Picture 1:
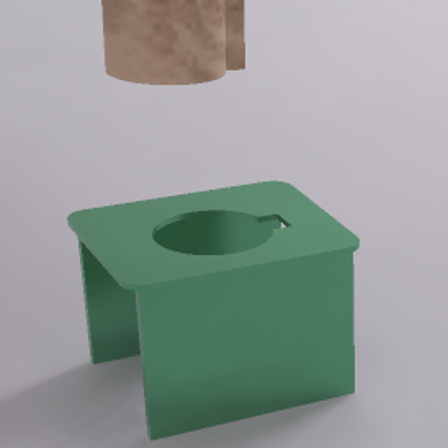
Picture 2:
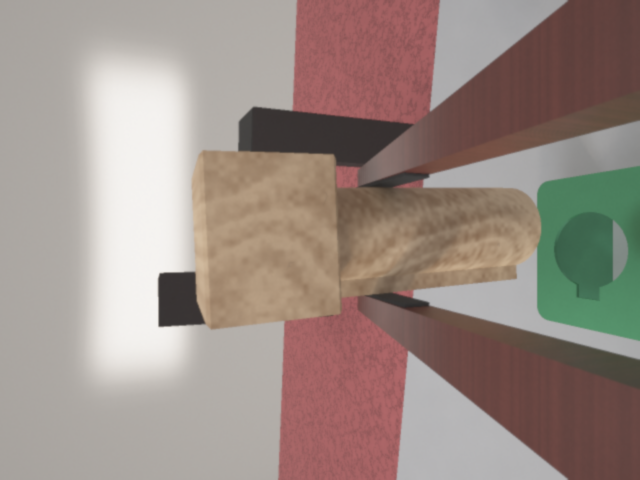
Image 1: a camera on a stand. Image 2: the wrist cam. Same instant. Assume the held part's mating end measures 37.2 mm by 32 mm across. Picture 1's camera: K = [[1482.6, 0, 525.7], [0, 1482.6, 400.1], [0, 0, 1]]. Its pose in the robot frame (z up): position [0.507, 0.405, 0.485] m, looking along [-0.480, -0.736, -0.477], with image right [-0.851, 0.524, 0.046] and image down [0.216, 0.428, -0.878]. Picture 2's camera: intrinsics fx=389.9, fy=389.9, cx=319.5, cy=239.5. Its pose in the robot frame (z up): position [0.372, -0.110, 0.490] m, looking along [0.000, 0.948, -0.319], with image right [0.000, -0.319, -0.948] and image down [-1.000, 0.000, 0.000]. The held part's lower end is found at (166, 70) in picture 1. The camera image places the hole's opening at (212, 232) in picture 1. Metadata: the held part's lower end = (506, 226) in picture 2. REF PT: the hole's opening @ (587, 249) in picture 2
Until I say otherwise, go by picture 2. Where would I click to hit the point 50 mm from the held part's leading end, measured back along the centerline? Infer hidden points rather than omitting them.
(402, 231)
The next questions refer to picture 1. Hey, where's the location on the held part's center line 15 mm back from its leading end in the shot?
(164, 15)
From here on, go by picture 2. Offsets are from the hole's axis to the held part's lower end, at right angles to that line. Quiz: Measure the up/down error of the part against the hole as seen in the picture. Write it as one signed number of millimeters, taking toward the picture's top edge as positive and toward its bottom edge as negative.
+9.9 mm
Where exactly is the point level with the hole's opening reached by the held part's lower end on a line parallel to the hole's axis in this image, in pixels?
(591, 228)
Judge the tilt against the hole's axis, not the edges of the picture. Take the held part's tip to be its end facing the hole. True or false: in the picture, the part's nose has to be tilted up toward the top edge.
False
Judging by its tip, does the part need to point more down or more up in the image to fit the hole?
down
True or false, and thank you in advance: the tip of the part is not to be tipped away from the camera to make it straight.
True
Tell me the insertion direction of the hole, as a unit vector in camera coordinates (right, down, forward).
[0.95, 0.00, 0.32]
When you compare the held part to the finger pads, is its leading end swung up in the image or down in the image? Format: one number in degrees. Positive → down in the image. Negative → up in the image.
-3
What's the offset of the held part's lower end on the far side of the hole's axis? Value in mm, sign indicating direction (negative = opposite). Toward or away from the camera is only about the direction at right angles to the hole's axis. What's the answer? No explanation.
-1.8
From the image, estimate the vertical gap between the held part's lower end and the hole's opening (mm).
48.2 mm
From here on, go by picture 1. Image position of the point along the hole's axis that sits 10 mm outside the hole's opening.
(211, 199)
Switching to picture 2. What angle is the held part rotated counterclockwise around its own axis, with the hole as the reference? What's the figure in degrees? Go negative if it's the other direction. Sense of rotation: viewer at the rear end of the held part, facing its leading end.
0
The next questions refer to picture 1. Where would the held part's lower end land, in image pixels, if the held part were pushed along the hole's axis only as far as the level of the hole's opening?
(177, 235)
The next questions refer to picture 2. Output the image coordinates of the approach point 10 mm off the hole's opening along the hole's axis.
(571, 250)
